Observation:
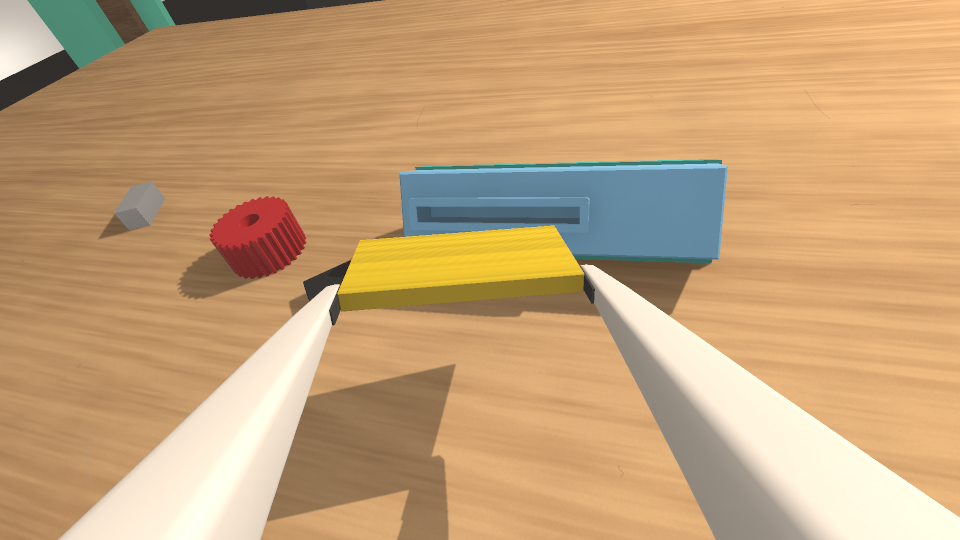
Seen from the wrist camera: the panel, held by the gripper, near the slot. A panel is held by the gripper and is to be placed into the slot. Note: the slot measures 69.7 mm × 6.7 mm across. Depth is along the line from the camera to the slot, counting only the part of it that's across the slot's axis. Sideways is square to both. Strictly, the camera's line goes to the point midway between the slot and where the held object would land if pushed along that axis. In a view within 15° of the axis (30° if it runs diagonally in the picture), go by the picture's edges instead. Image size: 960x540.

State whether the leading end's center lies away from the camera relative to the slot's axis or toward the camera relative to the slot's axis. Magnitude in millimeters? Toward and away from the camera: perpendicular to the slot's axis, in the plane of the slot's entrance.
away, 6.1 mm

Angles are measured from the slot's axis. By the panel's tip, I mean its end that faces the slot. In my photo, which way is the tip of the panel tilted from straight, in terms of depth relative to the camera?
Away from the camera

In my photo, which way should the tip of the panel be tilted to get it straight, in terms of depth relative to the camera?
Toward the camera

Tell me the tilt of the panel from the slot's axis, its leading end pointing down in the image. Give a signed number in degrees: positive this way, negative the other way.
-19

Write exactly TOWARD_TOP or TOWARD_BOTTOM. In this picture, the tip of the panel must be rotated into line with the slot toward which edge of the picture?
TOWARD_BOTTOM
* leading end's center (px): (458, 240)
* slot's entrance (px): (494, 215)
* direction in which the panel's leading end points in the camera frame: [-0.07, -0.42, 0.90]
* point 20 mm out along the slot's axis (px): (480, 222)
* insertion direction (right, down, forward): [0.29, -0.24, 0.93]
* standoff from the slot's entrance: 32.7 mm
